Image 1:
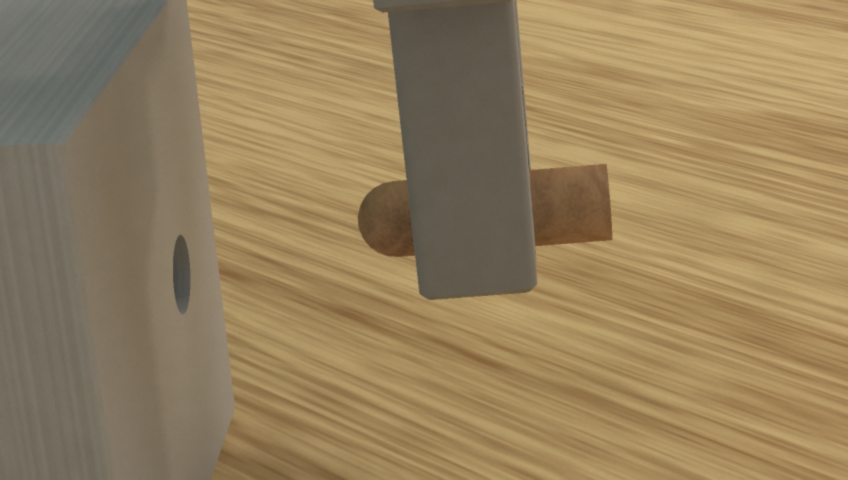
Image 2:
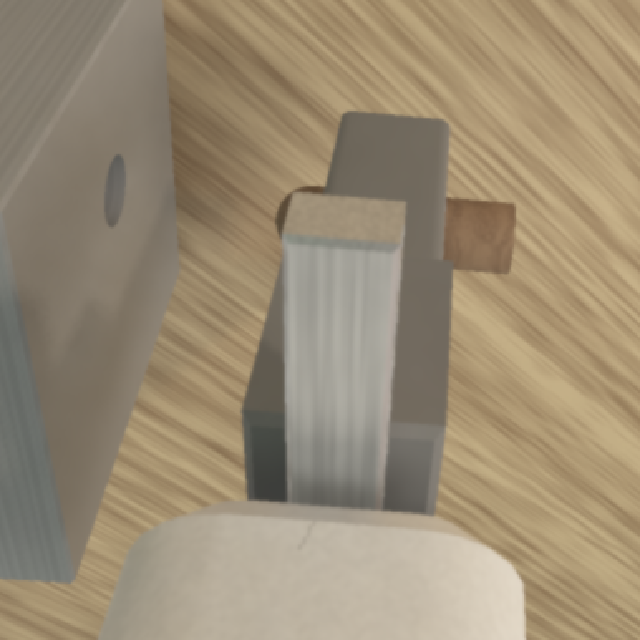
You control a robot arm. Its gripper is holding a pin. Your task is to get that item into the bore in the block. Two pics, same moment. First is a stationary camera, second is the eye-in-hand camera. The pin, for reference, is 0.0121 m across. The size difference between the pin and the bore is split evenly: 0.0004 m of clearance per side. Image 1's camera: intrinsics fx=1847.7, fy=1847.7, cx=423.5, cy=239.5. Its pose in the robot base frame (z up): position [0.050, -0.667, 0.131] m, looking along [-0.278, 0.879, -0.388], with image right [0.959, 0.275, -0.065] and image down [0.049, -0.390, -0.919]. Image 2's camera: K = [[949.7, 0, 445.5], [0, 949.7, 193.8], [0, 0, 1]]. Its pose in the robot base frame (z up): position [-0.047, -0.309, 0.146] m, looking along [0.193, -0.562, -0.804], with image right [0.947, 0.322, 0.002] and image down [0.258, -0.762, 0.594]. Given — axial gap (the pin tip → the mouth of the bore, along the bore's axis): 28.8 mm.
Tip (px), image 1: [358, 222]
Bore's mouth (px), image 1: [181, 274]
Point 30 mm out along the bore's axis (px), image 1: [367, 268]
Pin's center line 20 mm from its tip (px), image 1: [484, 211]
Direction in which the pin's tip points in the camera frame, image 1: [-0.99, 0.08, 0.07]
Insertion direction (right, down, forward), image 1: [-1.00, 0.03, 0.09]
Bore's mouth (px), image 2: [115, 190]
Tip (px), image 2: [276, 218]
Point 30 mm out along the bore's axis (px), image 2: [288, 206]
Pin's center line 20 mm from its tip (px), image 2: [395, 228]
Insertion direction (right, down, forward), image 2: [-0.99, -0.09, -0.07]
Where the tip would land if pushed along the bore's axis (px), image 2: [102, 202]
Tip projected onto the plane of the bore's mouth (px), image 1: [180, 228]

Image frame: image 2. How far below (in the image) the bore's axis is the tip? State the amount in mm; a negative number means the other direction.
+2.1

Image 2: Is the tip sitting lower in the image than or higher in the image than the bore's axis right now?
Lower

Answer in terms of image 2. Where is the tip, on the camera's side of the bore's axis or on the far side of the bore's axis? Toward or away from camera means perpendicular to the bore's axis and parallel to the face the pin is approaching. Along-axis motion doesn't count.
Camera's side

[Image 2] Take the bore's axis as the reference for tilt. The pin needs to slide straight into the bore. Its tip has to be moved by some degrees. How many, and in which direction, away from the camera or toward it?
2.8 degrees, toward the camera.

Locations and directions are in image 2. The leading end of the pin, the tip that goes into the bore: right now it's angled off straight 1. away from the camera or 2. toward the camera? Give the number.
1

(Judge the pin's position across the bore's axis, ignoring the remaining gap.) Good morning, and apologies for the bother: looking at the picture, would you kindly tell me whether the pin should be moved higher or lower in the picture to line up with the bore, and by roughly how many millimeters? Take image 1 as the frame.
Lower, by 7.4 mm
